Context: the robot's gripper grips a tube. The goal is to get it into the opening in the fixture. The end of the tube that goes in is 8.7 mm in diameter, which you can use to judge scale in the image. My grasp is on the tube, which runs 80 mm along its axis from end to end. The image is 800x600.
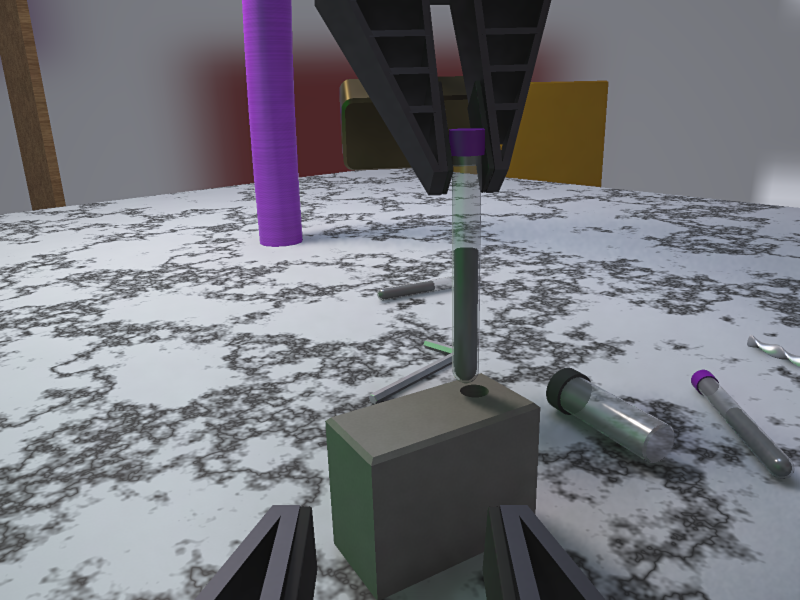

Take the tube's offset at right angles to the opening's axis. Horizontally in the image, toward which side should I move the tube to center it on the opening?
The right.

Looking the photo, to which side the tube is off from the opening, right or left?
Left
